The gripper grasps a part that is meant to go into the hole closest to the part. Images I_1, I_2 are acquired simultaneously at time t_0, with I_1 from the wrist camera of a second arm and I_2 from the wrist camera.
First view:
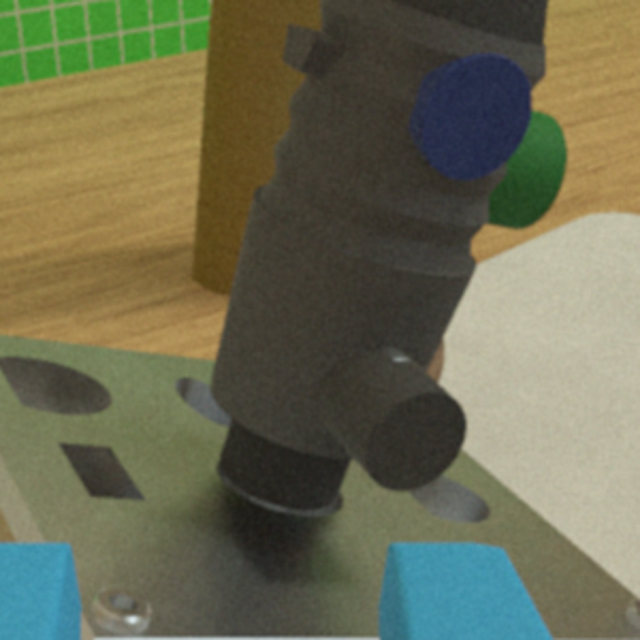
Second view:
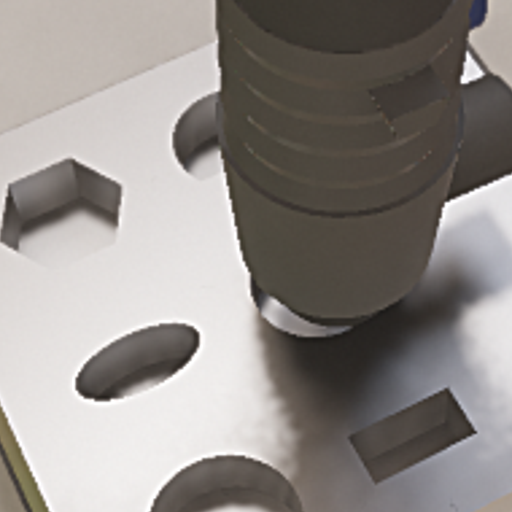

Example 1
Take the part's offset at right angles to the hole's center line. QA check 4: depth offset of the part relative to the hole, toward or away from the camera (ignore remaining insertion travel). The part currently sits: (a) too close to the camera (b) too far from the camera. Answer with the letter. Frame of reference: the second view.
a

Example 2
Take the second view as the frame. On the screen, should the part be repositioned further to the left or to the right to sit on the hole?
It should be repositioned further to the left.

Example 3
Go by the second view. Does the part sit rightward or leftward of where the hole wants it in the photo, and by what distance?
Rightward, 2.4 mm

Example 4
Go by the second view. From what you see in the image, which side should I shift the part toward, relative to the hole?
The left

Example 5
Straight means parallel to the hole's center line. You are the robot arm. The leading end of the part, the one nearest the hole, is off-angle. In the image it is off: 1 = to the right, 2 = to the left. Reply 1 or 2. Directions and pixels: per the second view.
2
